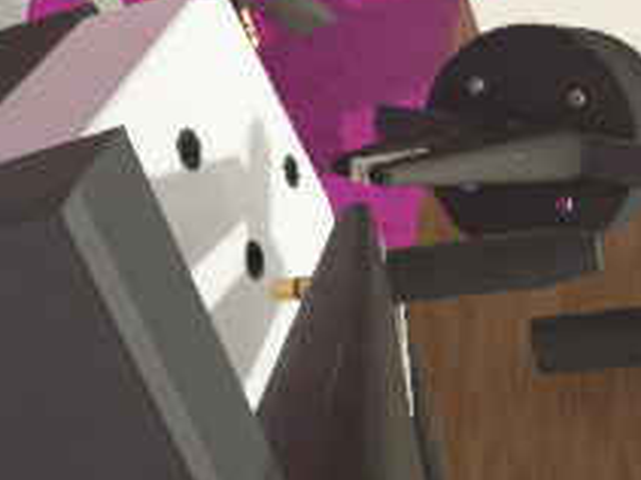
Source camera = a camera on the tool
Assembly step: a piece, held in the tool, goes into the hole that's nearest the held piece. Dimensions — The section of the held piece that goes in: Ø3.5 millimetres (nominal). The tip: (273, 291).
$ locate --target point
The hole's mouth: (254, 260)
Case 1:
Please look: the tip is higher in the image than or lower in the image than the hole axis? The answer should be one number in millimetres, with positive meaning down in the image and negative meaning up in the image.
+5.2

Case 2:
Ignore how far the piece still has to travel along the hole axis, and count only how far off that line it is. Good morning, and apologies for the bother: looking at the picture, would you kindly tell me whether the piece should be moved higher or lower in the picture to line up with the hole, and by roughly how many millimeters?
Higher, by 5.2 mm

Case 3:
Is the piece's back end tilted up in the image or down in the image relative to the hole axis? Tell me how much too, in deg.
0.0°

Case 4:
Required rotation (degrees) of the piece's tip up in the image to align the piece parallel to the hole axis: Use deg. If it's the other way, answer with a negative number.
0.0

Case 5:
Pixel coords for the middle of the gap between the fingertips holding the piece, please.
(376, 270)

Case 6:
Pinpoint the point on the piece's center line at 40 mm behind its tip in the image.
(529, 260)

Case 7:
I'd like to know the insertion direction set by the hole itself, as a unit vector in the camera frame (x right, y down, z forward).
[-0.92, 0.18, 0.36]

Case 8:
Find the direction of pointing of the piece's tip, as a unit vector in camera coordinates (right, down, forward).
[-0.92, 0.18, 0.36]

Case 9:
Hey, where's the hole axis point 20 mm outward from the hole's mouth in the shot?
(371, 243)

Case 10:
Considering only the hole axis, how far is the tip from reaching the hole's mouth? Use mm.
2.7 mm

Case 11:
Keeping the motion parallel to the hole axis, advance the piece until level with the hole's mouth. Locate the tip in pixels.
(258, 293)

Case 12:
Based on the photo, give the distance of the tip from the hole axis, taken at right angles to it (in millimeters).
5.2 mm
